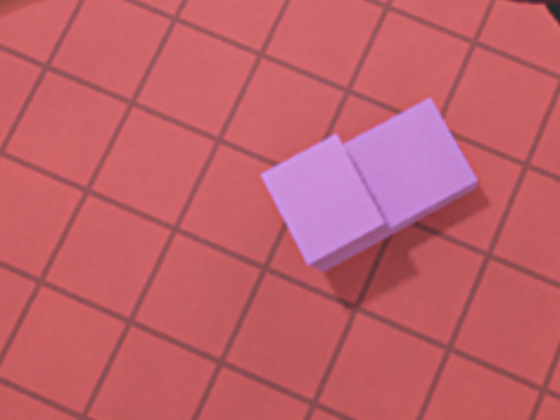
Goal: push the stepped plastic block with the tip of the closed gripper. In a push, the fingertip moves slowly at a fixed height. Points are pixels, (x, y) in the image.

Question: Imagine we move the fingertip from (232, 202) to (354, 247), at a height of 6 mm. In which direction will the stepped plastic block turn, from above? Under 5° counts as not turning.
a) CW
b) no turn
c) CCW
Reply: c
